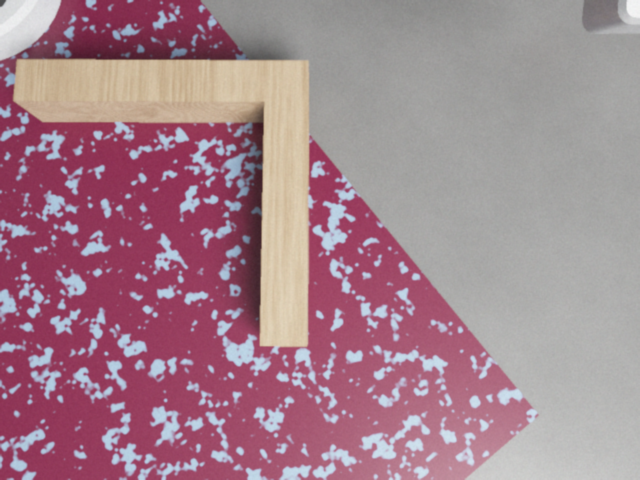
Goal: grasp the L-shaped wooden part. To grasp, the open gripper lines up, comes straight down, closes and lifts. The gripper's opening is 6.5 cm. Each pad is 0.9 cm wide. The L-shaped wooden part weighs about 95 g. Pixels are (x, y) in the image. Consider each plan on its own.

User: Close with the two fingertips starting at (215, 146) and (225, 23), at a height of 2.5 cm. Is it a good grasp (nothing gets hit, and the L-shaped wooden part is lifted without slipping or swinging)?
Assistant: Yes.

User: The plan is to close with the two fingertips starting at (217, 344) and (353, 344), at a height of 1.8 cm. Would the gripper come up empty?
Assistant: No.

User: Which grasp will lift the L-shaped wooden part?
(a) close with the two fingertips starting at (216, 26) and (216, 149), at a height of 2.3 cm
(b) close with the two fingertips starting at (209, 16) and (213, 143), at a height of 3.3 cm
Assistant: (a)

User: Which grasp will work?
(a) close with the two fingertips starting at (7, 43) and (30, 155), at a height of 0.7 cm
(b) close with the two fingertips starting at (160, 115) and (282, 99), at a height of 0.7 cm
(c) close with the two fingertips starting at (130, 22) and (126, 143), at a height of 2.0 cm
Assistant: (c)

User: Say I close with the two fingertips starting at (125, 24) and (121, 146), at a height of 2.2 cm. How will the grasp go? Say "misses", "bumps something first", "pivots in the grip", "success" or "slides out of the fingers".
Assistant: success

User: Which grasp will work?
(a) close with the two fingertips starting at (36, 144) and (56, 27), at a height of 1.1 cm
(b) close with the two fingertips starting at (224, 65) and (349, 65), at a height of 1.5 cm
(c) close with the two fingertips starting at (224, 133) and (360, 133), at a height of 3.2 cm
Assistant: (a)
